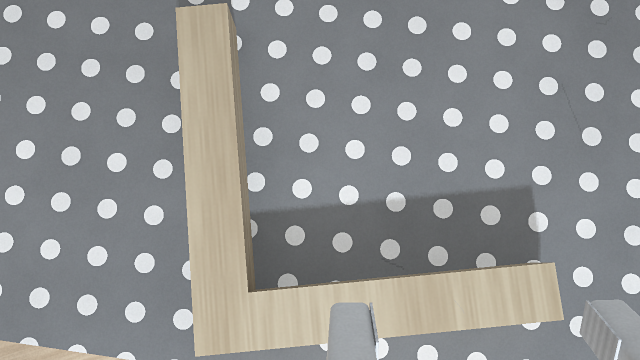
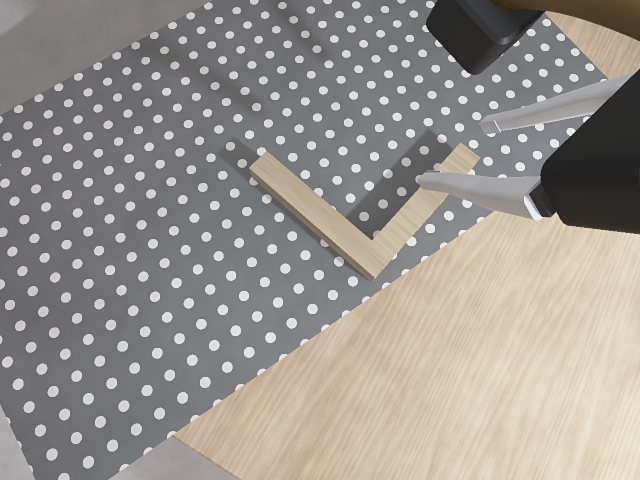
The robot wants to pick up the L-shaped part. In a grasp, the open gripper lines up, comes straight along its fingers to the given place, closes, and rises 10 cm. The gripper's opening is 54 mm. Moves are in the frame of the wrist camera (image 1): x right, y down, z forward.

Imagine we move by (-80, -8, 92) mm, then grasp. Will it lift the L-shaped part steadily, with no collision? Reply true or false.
true

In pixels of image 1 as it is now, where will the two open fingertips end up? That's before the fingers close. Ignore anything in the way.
(166, 242) and (291, 241)

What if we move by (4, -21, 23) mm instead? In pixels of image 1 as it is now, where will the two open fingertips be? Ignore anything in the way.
(376, 227) and (555, 225)

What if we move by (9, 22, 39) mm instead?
(385, 354) and (548, 352)

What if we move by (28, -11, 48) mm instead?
(438, 252) and (593, 250)

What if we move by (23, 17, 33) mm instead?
(432, 345) and (601, 343)

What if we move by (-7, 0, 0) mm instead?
(344, 318) and (554, 316)
